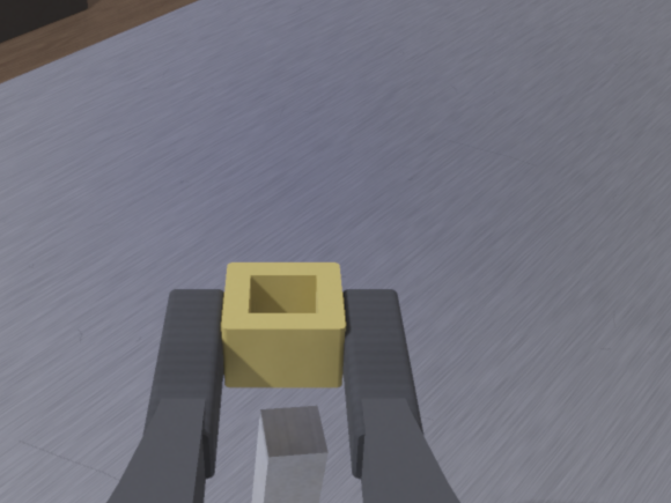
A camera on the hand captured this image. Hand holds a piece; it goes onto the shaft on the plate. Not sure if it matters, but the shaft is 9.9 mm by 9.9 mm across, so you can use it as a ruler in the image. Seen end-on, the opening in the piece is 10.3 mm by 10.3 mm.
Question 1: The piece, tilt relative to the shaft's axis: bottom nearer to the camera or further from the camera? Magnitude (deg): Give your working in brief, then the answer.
If it were straight, the piece would be seen about 43° from end-on
It's seen about 52° from end-on
Its top leans 52 - 43 = 9° further from the camera, so its bottom points nearer to the camera
Answer: Nearer, 9°
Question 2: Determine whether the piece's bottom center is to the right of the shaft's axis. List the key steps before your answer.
Bottom at (283, 352), shaft at (293, 430)
Gap along the axis ≈ 14.3 mm
Pushed straight on, it lands at (276, 409)
Its miss has a component of 19.2 px to the left
Scale that way ≈ 5.94 px/mm
Offset = 19.2 / 5.94 = 3.2 mm
Answer: No
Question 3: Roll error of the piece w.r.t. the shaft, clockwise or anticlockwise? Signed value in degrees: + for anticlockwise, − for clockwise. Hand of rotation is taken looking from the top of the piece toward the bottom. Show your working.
Across its bottom, its midline runs from (227, 352) to (339, 352)
Matched to the shaft, that would run from (227, 358) to (338, 347)
So it's rolled about 9° clockwise
Answer: -9
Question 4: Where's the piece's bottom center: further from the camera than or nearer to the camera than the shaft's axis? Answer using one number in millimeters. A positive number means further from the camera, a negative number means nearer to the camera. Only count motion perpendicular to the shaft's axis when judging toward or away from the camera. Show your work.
Bottom at (283, 352), shaft at (293, 430)
Gap along the axis ≈ 14.3 mm
Pushed straight on, it lands at (276, 409)
Its miss has a component of 18.6 px further from the camera
Scale that way ≈ 4.68 px/mm
Offset = 18.6 / 4.68 = 4.0 mm
Answer: 4.0
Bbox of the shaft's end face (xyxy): [260, 405, 328, 457]
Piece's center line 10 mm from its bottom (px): (283, 301)
